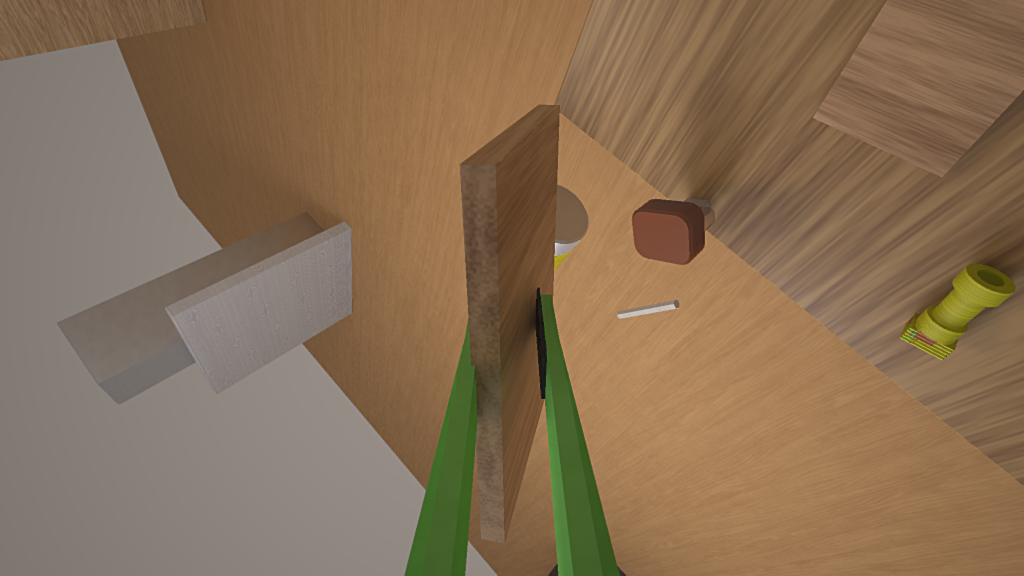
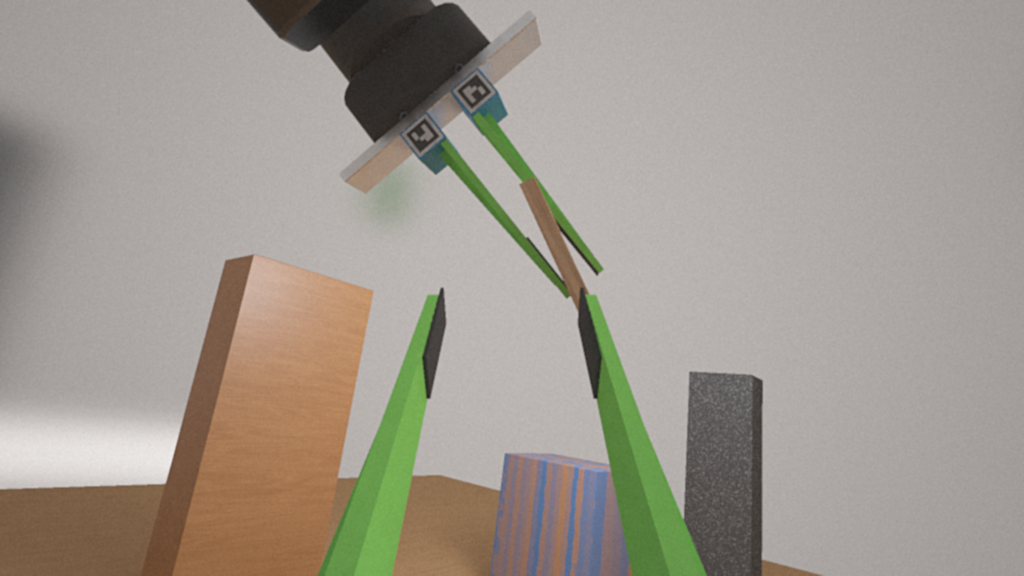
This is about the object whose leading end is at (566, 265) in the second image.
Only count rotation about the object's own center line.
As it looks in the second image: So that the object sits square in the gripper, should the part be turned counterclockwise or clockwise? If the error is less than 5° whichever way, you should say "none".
Counterclockwise
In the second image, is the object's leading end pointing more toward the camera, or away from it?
Toward
